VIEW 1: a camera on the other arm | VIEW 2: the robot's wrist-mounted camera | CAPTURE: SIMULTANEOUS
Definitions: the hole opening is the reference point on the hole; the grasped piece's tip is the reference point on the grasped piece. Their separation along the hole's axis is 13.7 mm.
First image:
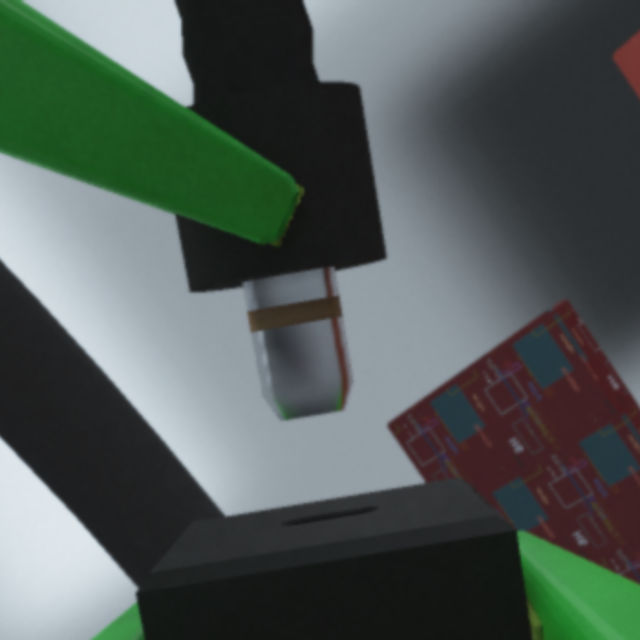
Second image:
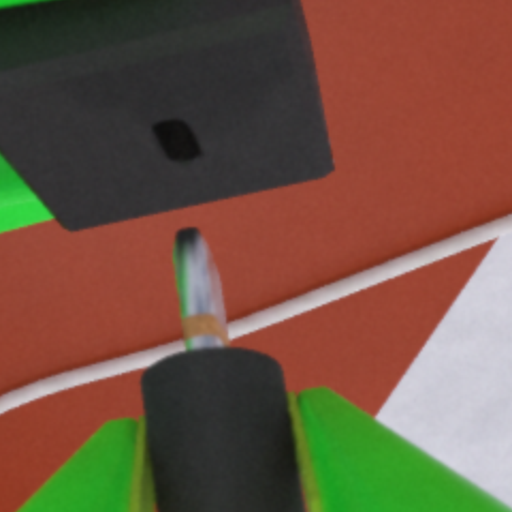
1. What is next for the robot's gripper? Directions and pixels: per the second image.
It's lined up and straight, so push it straight in.
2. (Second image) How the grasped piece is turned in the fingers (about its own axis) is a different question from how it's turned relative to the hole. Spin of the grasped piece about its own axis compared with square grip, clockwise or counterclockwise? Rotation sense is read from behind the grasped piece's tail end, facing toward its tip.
counterclockwise
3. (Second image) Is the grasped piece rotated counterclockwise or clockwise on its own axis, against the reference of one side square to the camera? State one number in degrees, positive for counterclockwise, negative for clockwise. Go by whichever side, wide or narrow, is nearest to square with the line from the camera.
+9.3
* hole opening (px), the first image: (329, 516)
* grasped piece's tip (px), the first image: (312, 415)
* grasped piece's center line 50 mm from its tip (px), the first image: (244, 21)
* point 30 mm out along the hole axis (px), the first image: (291, 292)
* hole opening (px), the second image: (177, 143)
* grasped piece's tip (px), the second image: (192, 240)
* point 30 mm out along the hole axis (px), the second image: (209, 362)
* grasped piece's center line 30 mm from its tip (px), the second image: (226, 471)
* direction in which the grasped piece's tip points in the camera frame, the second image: [-0.15, -0.94, 0.29]
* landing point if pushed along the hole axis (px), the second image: (178, 143)
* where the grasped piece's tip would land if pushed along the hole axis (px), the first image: (329, 515)
